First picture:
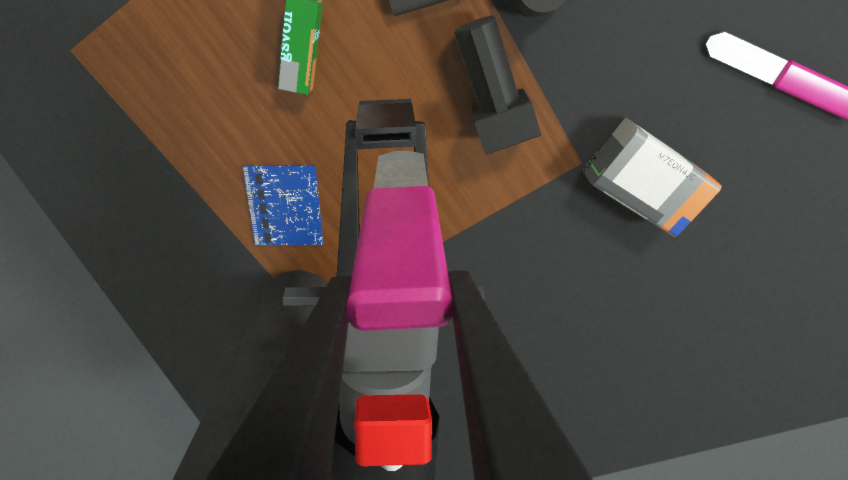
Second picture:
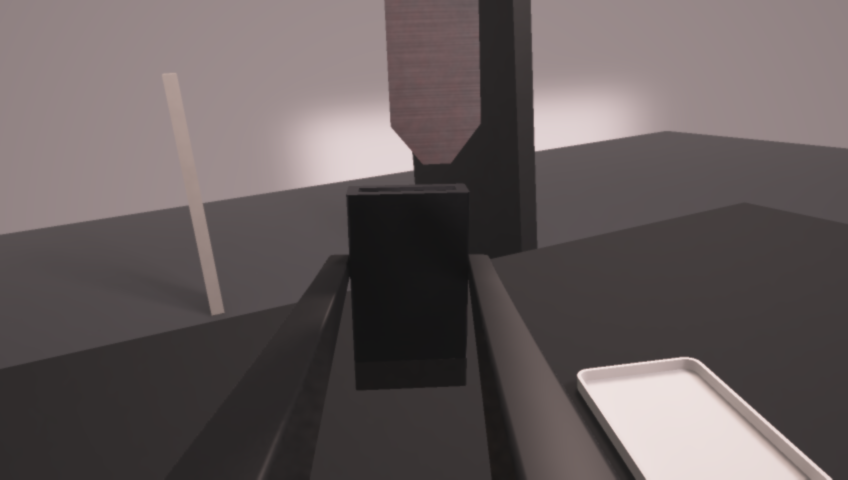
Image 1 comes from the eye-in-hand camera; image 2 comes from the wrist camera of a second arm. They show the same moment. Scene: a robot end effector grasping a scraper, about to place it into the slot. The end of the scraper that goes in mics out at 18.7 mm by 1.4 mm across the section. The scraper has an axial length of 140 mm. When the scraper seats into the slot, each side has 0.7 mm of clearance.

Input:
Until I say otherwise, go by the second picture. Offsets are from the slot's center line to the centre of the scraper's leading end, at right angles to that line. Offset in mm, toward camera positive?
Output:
4 mm
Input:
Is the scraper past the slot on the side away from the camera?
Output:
No
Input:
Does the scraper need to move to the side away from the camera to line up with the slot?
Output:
Yes
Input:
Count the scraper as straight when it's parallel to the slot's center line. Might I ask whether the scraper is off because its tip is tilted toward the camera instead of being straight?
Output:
Yes
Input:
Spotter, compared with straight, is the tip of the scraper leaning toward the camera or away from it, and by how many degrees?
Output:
Toward the camera, 6°
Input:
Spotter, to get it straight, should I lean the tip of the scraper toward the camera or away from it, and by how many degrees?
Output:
Away from the camera, 6°
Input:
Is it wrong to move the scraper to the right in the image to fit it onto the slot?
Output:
Yes
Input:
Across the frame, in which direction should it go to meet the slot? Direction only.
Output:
left
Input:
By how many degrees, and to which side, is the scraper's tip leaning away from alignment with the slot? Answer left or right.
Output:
2 degrees, right
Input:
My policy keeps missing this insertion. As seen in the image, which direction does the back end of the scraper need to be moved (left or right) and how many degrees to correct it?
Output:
Right, 2 degrees
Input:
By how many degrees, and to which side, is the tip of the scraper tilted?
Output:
2° to the right
